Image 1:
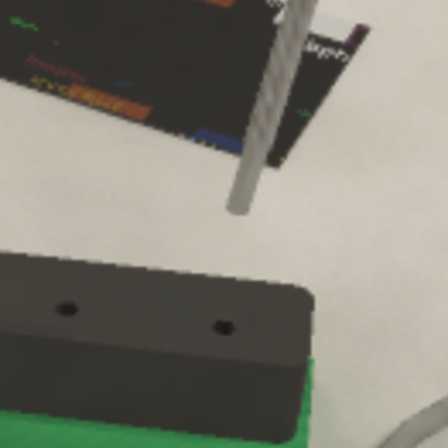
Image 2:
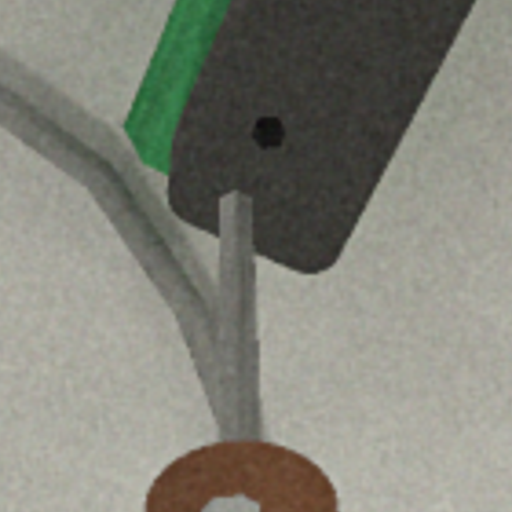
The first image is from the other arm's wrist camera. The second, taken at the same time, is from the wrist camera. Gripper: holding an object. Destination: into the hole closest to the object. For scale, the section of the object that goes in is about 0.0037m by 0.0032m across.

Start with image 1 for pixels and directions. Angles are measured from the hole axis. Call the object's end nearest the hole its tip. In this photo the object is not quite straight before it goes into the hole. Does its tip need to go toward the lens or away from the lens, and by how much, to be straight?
Away from the lens, 6°
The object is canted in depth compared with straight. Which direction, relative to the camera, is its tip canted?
Toward the camera
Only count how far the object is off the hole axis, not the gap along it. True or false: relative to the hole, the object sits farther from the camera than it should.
False
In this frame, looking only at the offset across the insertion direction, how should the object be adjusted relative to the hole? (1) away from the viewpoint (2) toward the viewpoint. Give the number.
1
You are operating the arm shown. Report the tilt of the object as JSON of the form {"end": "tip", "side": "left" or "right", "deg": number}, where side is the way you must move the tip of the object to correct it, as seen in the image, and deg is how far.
{"end": "tip", "side": "right", "deg": 10}
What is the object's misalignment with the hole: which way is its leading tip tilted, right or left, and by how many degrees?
Left, 10 degrees
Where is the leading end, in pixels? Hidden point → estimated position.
(237, 210)
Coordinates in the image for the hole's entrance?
(223, 327)
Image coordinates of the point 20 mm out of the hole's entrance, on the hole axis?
(238, 211)
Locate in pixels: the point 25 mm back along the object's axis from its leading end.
(291, 35)
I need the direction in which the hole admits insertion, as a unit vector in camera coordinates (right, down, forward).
[-0.04, 0.71, 0.71]
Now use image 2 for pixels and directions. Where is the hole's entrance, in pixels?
(268, 132)
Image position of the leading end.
(235, 205)
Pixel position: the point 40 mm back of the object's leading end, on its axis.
(241, 497)
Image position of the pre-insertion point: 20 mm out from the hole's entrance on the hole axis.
(270, 211)
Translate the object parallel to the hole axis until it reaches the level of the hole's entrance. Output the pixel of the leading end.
(237, 116)
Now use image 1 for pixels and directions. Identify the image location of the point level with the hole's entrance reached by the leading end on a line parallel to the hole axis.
(220, 342)
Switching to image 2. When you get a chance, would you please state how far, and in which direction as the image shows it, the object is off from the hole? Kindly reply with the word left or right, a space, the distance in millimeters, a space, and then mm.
left 3.4 mm
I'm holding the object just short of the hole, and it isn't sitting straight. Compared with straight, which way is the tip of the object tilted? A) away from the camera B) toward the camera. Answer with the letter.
B
